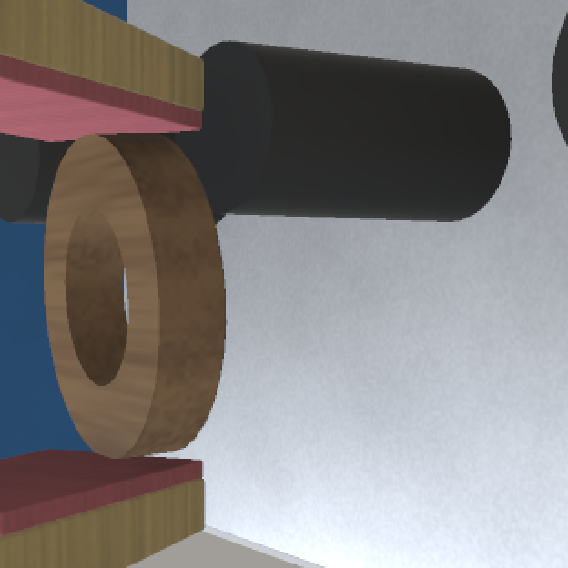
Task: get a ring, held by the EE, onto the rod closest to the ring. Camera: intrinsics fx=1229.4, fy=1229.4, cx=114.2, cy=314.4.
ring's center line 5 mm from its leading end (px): (117, 295)
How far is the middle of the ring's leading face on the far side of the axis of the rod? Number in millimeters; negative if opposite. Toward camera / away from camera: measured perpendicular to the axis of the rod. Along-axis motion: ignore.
+3
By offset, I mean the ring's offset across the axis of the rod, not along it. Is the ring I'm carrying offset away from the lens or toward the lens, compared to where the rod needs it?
It's offset away from the lens.
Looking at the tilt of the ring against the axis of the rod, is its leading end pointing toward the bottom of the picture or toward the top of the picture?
up
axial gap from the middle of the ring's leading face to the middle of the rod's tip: 6 mm
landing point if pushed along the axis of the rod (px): (197, 292)
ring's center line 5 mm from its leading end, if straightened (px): (119, 293)
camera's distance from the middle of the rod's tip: 14.8 cm
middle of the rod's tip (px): (220, 127)
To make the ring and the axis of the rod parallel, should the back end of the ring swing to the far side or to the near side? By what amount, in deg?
near side, 8°
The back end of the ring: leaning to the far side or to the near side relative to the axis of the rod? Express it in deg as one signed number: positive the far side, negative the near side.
+8
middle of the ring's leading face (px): (155, 293)
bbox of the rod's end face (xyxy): [175, 40, 271, 213]
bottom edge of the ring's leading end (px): (160, 448)
